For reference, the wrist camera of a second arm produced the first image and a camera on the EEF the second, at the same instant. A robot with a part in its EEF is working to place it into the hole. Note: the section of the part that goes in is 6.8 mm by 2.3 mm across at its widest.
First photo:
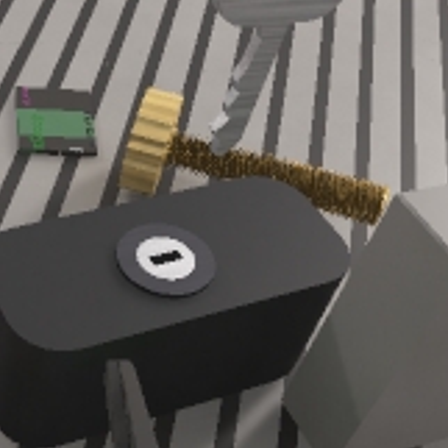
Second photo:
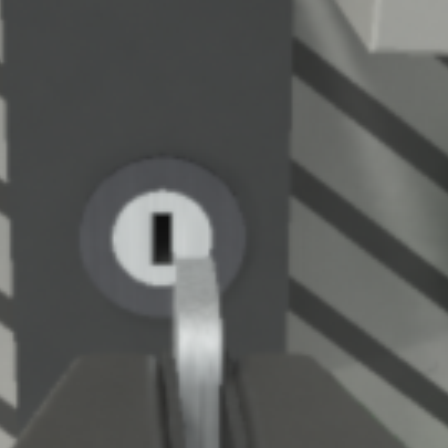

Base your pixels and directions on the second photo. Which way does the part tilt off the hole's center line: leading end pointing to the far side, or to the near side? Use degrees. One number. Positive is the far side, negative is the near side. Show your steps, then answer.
If it were straight, the part would be seen about 19° from end-on
It's seen about 15° from end-on
Its back end leans 19 - 15 = 4° to the near side, so its leading end points to the far side
Answer: +4
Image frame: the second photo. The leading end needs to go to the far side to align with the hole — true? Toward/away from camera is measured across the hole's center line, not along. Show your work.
The second photo: leading end at (184, 297), hole at (162, 238)
The first photo: leading end at (217, 151), hole at (165, 258)
Let g be the gap along the axis, d the offset away from the second photo's camera, and s the offset to the right in the second photo
s ≈ 2.3 mm
In the second photo it looks 6.7 mm out along the axis: 0.29 g + 0.96 d - 0.02 s = 6.7
In the first photo it looks 21.9 mm out along the axis: 0.74 g - 0.46 d - 0.49 s = 21.9
Solving: g = 29.9 mm, d = -2.0 mm
Answer: Yes
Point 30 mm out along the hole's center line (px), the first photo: (201, 145)
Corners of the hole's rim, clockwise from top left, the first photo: (148, 257), (177, 250), (183, 258), (154, 266)
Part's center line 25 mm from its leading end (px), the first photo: (265, 30)
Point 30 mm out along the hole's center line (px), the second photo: (165, 316)
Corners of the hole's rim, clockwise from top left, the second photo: (151, 211), (173, 211), (173, 265), (151, 265)
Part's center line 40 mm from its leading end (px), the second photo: (194, 413)
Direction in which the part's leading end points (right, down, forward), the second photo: [0.03, -0.28, 0.96]
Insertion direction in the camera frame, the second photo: [0.03, -0.35, 0.94]
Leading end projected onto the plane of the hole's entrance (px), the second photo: (179, 221)
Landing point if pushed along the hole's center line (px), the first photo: (179, 262)
